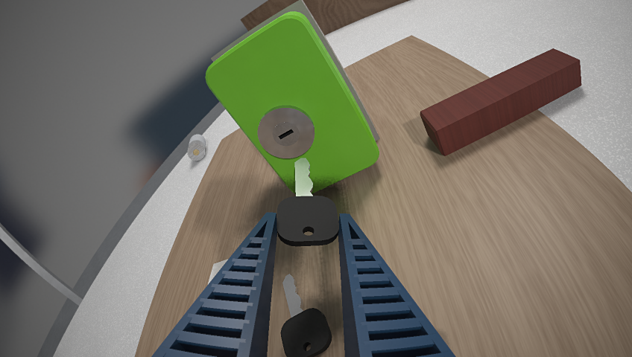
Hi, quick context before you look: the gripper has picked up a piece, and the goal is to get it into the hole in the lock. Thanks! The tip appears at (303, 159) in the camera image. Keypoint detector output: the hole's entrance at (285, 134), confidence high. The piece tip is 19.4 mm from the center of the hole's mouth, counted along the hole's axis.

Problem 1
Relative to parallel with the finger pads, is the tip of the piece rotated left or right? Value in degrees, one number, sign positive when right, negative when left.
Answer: -4
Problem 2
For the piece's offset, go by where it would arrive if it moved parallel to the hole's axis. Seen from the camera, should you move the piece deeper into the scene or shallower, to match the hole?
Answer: Shallower
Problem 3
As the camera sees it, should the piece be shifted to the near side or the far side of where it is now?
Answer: the near side
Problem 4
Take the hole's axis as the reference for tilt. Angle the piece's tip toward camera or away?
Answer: away
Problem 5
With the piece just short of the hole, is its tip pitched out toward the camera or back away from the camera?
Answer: Out toward the camera
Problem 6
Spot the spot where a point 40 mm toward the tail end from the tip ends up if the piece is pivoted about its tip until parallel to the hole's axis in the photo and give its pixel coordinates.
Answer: (302, 222)
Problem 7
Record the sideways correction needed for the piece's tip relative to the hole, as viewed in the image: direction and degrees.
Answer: Right, 3°
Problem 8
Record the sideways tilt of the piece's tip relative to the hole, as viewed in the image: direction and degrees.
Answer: Left, 3°
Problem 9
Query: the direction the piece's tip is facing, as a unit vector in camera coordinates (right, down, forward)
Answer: [-0.08, -0.64, 0.77]
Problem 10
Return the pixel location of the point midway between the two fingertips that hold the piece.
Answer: (307, 222)
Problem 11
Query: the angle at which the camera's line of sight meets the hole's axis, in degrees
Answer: 27°
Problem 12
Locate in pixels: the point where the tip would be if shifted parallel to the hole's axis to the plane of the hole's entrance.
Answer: (303, 139)
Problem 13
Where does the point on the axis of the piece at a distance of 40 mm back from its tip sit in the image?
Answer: (307, 227)
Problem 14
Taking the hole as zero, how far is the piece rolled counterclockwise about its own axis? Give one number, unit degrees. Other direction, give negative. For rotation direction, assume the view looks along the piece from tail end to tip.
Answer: -32
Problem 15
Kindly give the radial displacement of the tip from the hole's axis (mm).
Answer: 9.4 mm
